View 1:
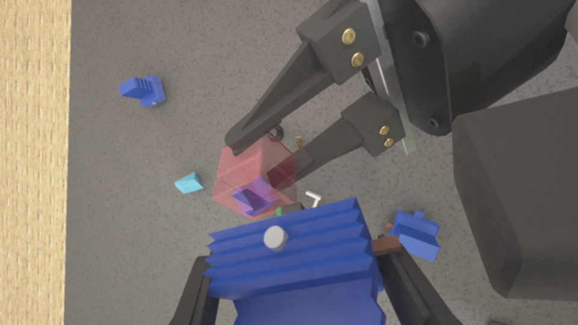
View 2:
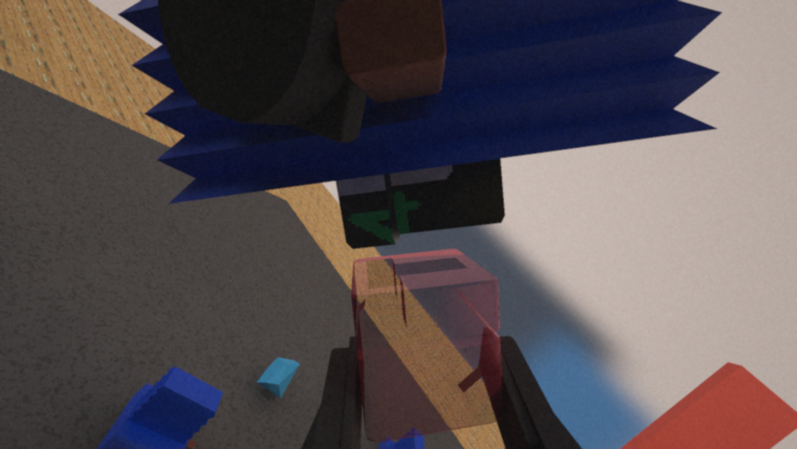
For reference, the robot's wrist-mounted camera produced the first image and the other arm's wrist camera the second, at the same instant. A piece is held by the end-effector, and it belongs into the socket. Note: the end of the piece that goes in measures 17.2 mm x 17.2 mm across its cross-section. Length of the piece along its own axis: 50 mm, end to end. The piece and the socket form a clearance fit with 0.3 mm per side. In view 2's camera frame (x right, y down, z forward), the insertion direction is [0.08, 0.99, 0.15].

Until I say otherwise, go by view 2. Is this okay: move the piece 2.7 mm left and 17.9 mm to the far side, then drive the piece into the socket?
No. Tilt the piece's rear end 3 degrees right, pivoting on its leading end. Turn it 13 degrees counterclockwise, as seen from its rear end. Then make that move, and push it straight in.
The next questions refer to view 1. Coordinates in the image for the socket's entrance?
[255, 202]
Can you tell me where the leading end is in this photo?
[298, 215]
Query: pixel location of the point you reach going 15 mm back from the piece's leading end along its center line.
[304, 266]
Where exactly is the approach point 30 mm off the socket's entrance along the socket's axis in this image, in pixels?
[249, 292]
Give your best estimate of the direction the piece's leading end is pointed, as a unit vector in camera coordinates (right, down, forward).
[-0.08, -0.80, 0.60]
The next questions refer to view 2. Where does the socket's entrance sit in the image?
[414, 267]
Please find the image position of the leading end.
[429, 225]
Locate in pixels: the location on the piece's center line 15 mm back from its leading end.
[414, 101]
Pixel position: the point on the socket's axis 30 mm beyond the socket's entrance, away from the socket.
[402, 99]
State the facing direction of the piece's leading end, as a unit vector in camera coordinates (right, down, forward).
[0.14, 0.97, 0.18]
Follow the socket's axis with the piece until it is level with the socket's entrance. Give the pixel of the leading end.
[435, 304]
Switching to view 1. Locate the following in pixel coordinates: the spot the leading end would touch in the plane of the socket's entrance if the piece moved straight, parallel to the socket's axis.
[296, 186]
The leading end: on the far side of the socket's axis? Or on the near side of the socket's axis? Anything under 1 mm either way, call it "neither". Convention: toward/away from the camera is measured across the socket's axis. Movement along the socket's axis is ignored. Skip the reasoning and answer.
Near side
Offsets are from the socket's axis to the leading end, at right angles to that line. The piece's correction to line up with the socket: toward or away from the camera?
Away
